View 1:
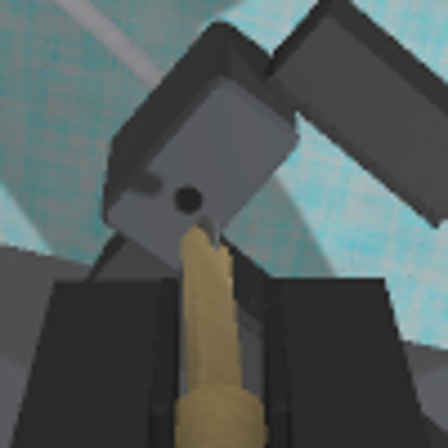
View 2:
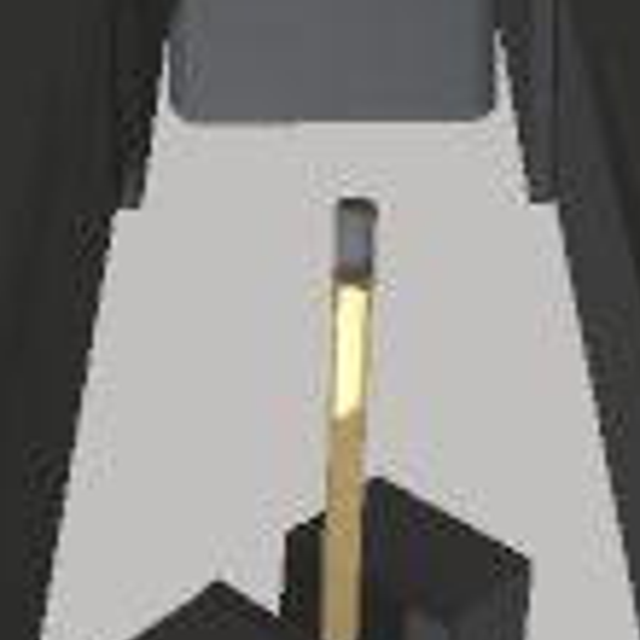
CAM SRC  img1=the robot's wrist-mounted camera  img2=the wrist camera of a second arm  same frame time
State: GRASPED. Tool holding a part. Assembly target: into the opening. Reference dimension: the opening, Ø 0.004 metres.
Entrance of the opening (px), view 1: [187, 200]
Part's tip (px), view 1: [204, 227]
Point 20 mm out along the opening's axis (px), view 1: [185, 269]
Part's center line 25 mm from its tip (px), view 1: [210, 316]
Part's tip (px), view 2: [356, 204]
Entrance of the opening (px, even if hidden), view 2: [373, 98]
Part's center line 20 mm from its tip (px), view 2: [346, 432]
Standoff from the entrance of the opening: 8.6 mm
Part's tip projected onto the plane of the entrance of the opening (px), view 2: [355, 105]
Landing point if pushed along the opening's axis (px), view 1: [204, 199]
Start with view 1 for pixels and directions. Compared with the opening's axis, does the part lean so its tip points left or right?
Left
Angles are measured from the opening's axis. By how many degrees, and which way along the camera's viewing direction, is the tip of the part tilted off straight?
2° away from the camera
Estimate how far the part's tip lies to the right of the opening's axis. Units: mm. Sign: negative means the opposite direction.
2.3
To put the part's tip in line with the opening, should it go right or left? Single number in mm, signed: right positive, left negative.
-2.3
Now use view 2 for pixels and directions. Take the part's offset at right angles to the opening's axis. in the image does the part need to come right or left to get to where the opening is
right
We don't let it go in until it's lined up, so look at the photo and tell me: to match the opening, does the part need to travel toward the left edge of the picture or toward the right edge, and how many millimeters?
Toward the right edge, 1.5 mm
